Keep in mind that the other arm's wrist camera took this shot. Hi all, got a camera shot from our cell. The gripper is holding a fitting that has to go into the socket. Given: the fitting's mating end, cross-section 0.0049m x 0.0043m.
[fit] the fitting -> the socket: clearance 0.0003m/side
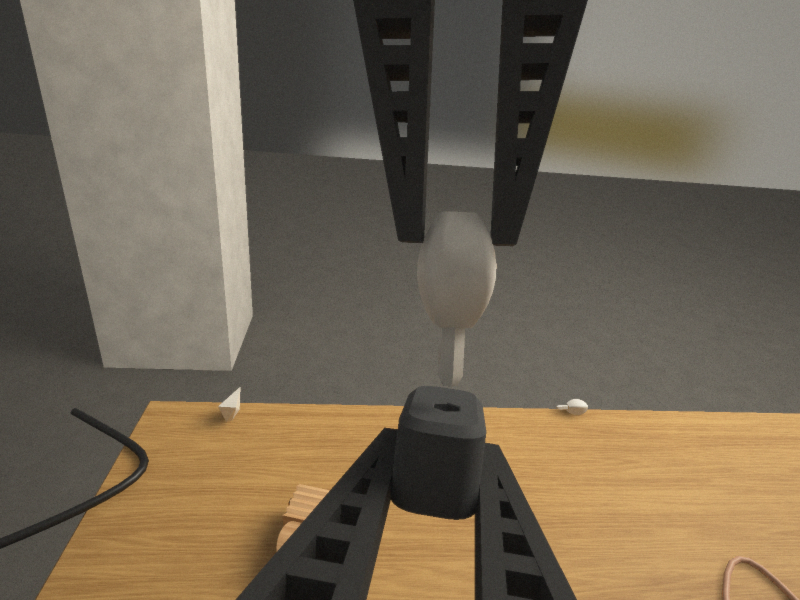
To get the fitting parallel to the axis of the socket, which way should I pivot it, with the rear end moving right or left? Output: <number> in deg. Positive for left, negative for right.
-4
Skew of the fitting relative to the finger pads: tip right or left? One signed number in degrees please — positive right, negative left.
0
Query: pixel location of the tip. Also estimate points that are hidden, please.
(449, 384)
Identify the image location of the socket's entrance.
(446, 406)
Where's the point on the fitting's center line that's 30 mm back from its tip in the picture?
(457, 222)
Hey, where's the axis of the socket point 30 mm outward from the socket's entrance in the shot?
(465, 249)
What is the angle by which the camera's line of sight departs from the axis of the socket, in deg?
73 degrees
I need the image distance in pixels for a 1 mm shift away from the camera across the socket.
1.5
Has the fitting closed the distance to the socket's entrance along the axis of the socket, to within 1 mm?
No
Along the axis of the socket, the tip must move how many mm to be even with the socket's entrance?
5 mm
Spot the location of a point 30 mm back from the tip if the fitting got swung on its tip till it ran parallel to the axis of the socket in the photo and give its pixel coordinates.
(469, 223)
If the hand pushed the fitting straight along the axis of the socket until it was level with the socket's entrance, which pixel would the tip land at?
(446, 409)
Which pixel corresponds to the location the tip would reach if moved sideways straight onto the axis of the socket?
(449, 382)
